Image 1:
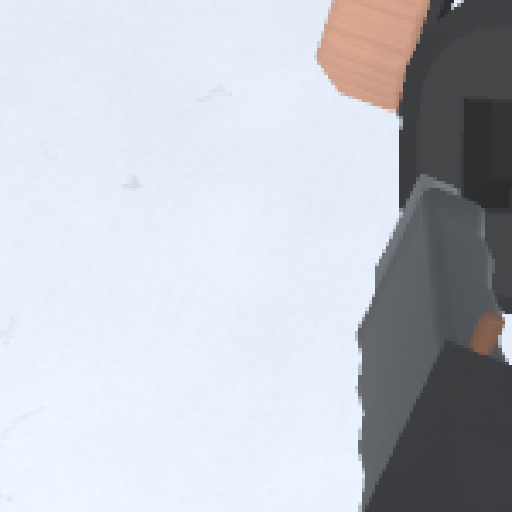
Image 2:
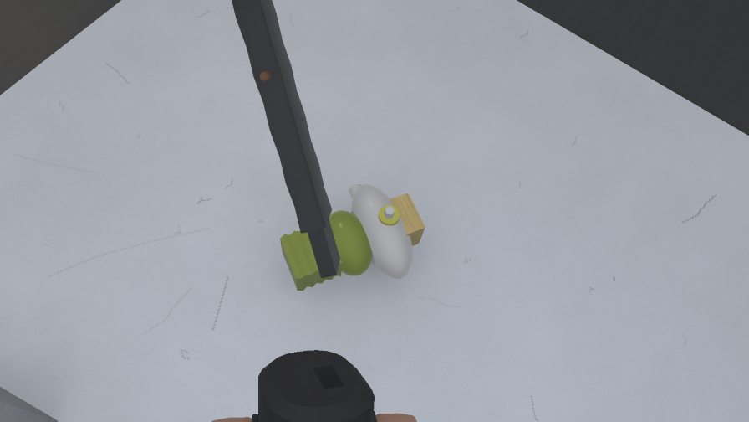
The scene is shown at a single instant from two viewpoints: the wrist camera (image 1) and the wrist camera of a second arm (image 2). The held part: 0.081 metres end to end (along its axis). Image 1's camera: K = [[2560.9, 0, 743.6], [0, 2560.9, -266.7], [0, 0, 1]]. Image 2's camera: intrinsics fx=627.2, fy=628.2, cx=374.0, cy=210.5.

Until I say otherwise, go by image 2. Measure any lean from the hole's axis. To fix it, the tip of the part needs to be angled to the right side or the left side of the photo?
It needs to be angled to the left side.
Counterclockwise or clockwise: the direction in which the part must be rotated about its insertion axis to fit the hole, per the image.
counterclockwise
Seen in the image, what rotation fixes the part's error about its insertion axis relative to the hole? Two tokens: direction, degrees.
anticlockwise 24
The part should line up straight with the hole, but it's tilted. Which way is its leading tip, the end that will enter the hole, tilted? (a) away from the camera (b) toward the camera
a
